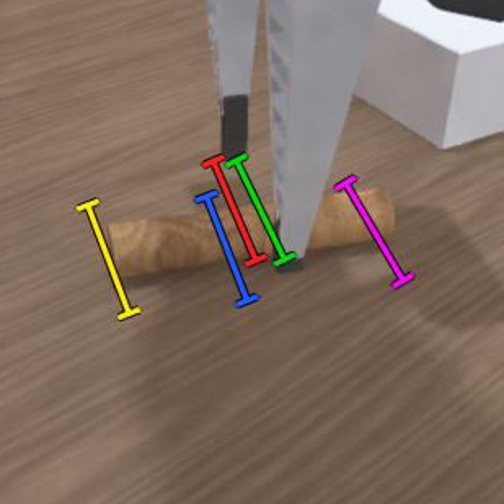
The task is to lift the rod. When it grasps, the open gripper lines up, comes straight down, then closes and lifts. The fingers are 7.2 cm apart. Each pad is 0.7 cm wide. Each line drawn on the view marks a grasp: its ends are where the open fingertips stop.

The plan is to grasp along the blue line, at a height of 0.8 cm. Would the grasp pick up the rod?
Yes.
